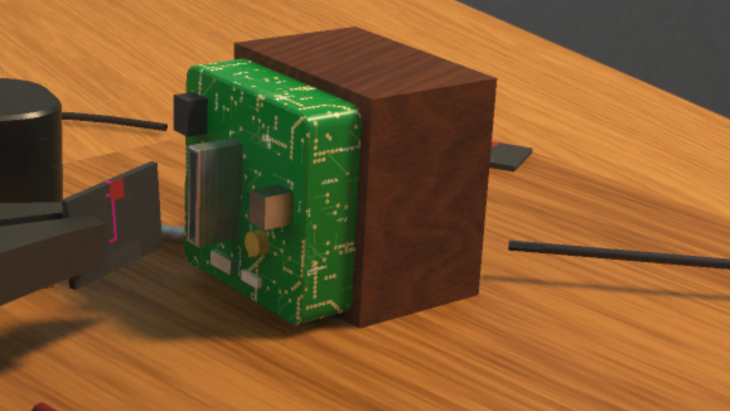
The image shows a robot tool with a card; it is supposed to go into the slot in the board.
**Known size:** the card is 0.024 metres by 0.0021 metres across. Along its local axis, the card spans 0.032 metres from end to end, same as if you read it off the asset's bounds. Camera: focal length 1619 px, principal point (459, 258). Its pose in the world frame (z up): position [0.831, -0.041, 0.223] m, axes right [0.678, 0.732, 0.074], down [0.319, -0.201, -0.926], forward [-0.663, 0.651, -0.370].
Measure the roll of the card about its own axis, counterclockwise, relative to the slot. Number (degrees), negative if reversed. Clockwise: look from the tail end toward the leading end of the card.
0
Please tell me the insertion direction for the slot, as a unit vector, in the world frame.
[0.02, 1.00, 0.00]
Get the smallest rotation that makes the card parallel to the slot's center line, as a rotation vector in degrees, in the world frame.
[-5, 0, -15]
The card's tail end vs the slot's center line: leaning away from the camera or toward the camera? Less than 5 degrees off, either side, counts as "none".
toward
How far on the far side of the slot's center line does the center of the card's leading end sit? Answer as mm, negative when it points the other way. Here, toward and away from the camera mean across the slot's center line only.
0.0
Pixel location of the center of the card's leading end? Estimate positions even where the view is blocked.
(157, 204)
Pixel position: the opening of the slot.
(192, 197)
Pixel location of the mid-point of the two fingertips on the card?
(92, 232)
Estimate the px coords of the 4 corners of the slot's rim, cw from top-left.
(190, 151), (196, 154), (195, 242), (189, 238)
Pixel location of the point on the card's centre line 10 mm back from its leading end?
(130, 216)
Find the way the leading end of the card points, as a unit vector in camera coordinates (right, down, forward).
[0.55, -0.34, 0.76]
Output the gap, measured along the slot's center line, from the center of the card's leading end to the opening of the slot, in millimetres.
10.8
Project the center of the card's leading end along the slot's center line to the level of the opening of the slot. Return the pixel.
(192, 197)
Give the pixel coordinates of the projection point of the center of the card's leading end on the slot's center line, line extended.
(157, 204)
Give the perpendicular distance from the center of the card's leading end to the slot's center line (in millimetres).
0.0
